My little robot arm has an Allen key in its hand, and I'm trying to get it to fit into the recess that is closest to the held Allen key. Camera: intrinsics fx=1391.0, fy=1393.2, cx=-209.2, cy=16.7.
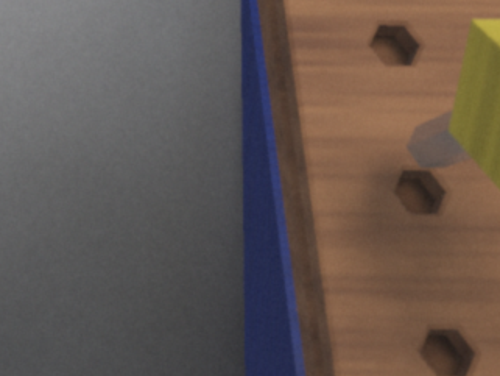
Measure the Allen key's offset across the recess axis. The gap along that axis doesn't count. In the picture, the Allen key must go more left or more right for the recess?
More right

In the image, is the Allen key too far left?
Yes

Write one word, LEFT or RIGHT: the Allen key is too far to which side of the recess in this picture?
LEFT

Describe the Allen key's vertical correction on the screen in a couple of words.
Move it down

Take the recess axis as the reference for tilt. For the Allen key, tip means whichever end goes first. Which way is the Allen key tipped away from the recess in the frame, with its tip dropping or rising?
rising

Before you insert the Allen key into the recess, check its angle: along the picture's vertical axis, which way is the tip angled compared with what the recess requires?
Up
